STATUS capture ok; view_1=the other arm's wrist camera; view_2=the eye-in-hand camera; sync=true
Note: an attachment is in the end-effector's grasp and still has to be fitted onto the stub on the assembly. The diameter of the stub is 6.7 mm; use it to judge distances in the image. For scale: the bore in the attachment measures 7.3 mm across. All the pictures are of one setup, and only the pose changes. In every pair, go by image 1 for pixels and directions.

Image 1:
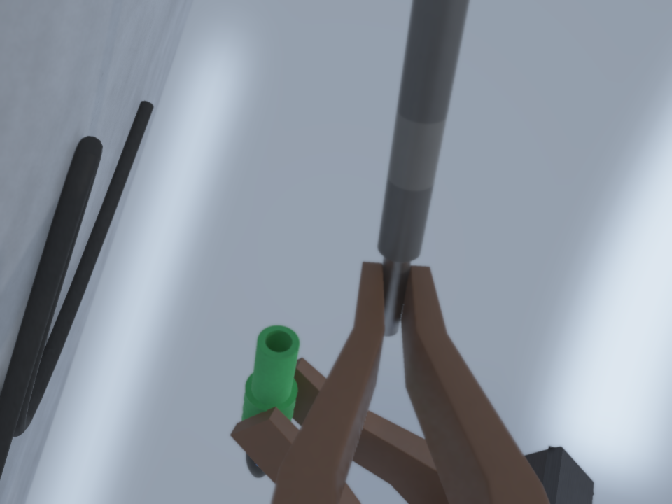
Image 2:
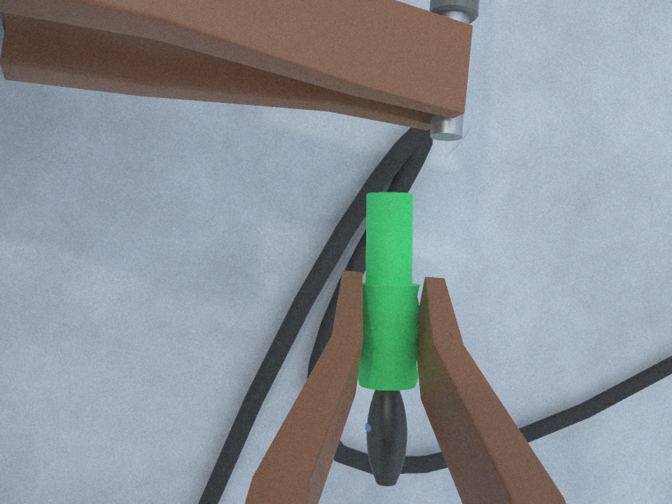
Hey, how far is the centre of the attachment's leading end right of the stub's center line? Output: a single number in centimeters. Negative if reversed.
-2.76
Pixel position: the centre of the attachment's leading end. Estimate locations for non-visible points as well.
(278, 341)
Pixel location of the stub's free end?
(385, 327)

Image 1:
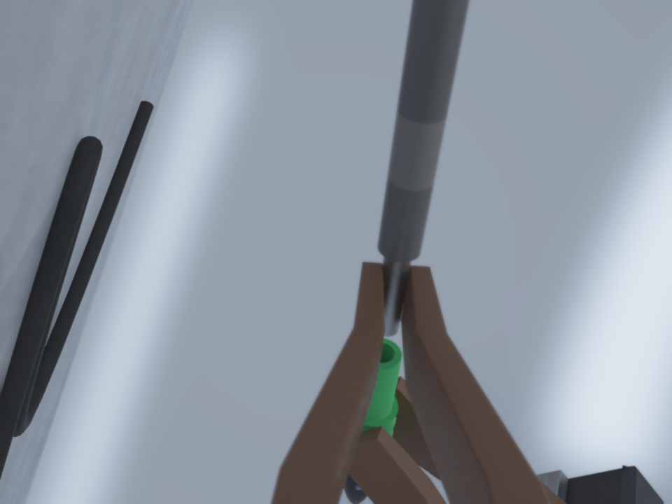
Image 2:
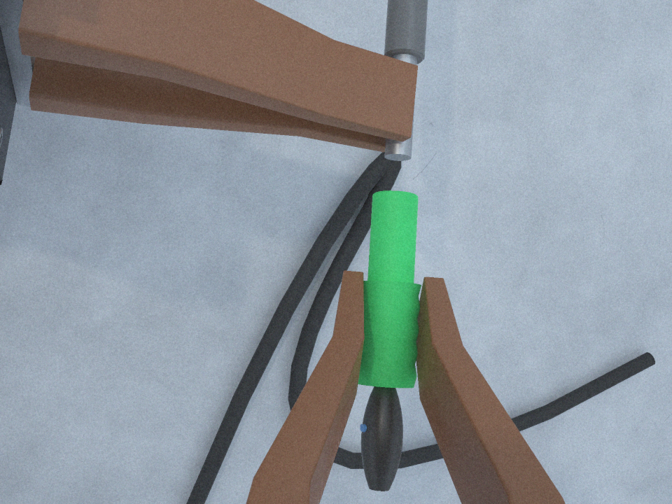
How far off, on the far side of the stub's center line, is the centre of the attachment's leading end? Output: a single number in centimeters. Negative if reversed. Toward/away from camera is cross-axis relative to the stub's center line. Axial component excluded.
0.00
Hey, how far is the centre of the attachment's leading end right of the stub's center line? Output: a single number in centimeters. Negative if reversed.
-0.01
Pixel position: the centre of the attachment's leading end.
(381, 352)
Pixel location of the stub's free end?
(385, 327)
